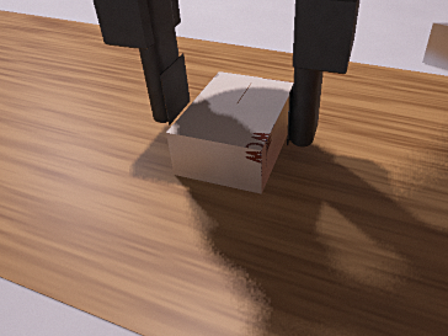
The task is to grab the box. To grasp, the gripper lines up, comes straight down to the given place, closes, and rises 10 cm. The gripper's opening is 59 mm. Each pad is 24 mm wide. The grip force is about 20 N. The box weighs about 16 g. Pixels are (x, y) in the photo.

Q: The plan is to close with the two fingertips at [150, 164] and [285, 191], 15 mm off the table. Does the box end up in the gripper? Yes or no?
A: No
